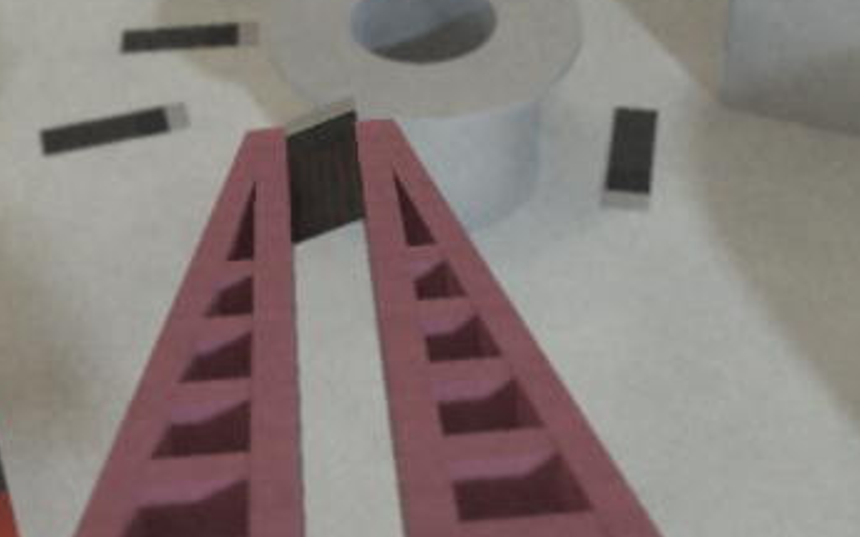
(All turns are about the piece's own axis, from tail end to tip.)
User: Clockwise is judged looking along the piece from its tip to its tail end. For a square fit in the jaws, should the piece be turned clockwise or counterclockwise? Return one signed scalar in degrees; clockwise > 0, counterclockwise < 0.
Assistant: -18
